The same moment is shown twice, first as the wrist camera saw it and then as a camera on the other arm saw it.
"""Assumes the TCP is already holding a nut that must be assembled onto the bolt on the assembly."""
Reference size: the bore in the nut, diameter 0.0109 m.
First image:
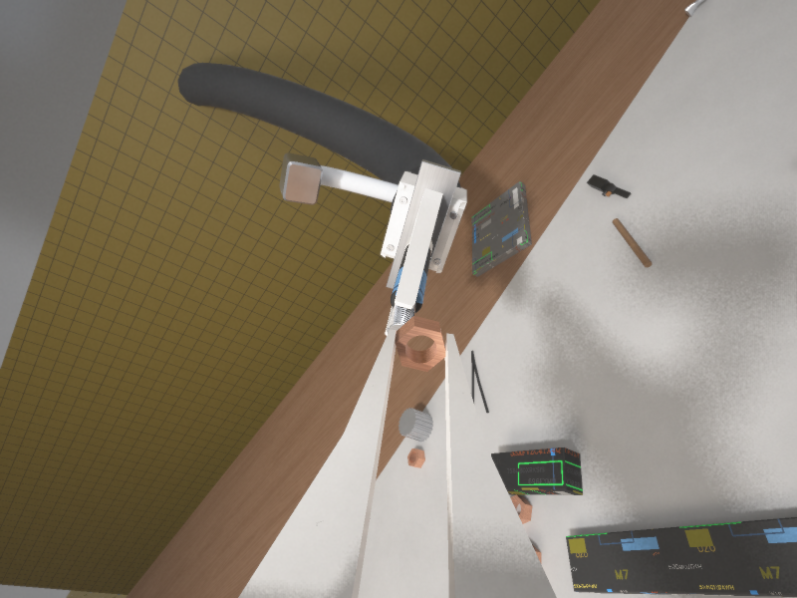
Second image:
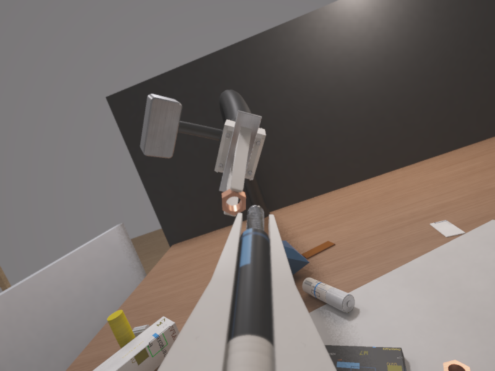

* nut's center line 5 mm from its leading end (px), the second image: (233, 200)
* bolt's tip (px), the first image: (398, 333)

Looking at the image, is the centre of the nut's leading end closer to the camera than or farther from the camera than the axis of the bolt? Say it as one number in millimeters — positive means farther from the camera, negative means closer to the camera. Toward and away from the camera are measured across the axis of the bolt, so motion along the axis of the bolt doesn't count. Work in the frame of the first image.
-14.2

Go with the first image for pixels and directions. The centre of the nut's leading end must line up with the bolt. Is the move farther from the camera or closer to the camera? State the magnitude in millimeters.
14.2 mm farther
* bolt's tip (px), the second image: (255, 212)
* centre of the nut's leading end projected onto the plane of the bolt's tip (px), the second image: (231, 220)
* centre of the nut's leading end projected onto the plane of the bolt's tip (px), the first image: (424, 309)
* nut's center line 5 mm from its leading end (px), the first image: (420, 344)

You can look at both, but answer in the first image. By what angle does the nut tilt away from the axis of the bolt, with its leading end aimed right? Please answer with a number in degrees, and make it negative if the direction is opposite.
-6
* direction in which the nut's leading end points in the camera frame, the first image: [0.00, -0.39, 0.92]
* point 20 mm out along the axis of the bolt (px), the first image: (391, 364)
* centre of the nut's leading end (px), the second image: (234, 204)
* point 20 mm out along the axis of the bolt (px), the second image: (256, 195)
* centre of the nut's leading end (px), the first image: (420, 337)
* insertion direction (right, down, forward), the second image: [-0.05, 0.46, -0.89]
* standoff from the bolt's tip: 19.2 mm

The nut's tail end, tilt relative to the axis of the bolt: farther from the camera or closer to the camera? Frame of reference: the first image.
closer

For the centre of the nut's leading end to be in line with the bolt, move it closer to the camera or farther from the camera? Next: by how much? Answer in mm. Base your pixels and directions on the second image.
8.1 mm closer

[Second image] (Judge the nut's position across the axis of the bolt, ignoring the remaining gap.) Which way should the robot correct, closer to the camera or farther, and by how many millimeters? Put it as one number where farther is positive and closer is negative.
-8.1 mm

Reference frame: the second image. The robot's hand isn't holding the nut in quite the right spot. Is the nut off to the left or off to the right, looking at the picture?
It's off to the left.

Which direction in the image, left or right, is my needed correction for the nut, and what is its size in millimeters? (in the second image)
Right, 14.4 mm
